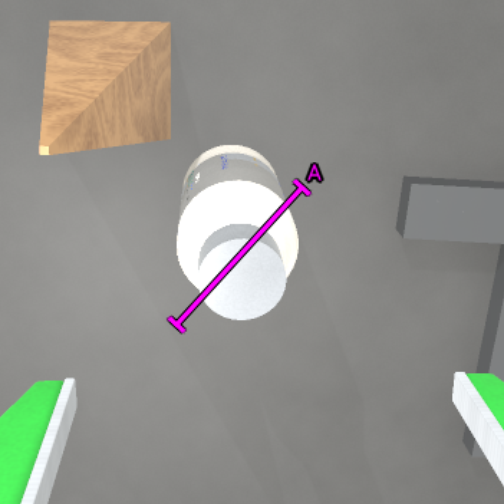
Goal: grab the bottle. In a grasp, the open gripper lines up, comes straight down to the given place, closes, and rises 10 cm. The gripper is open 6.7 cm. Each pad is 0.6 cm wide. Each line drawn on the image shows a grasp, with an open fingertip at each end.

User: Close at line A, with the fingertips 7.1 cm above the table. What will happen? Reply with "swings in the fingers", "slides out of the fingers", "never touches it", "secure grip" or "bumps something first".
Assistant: secure grip
